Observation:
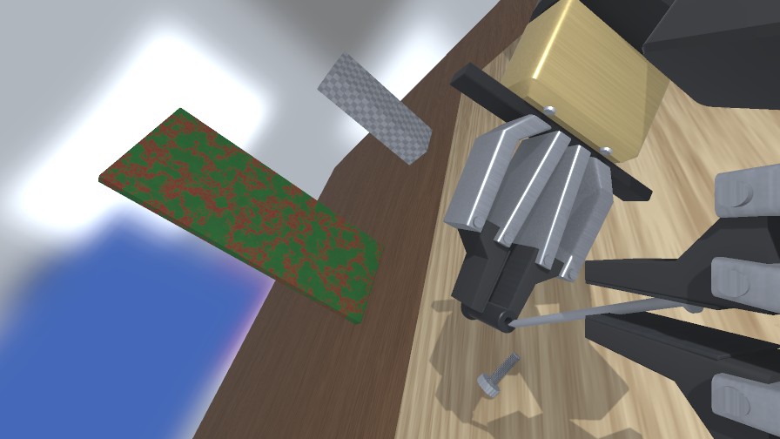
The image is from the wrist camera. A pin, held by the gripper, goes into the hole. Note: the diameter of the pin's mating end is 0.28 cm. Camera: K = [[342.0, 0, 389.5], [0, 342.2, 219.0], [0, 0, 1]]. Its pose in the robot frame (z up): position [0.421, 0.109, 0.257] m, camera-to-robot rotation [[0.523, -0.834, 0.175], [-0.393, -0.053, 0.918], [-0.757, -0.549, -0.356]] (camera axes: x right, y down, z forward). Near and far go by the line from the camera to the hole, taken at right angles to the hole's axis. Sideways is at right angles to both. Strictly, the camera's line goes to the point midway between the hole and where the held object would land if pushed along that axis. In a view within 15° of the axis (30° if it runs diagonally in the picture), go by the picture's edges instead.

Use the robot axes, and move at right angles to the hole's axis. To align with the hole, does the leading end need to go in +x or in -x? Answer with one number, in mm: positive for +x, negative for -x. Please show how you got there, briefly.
Move down in the image ≈ -1.0 mm, along [-0.99, -0.02, -0.15]
Move away from the camera ≈ 0.8 mm, along [0.15, -0.10, -0.98]
x: -1.0 × -0.99 + 0.8 × 0.15 = 1.1 mm
=> 1.1

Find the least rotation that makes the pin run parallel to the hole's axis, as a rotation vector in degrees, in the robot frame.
[10, -2, -18]

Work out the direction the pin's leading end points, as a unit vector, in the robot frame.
[-0.31, 0.91, -0.27]

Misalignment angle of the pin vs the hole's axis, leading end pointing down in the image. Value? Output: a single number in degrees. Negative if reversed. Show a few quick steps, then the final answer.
Leading end at (508, 324)
50 mm back along its center line: (631, 307)
If it were straight, that would be at (640, 383)
The difference has a component of 67.3 px up in the image
At about 4.03 px/mm, that's 67.3 / 4.03 = 16.7 mm
Its rear end leans asin(16.7 / 50) = 20° that way, so its leading end points down in the image
=> 20
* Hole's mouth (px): (508, 321)
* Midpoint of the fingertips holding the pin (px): (612, 296)
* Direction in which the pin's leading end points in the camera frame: [-0.32, 0.36, 0.88]
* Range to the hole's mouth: 14.6 cm
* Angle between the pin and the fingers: 21°
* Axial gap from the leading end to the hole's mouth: 1.5 mm
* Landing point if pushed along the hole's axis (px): (506, 323)
